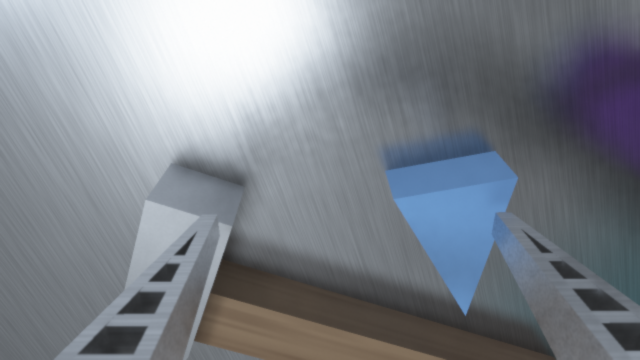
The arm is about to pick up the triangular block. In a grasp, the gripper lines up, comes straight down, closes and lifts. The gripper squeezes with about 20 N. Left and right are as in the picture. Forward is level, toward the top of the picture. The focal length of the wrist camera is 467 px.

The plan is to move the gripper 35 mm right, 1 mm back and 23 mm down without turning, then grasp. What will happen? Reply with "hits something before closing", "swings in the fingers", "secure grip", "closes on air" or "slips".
secure grip

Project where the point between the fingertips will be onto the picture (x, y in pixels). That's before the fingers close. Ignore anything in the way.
(455, 190)

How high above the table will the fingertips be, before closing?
11 mm
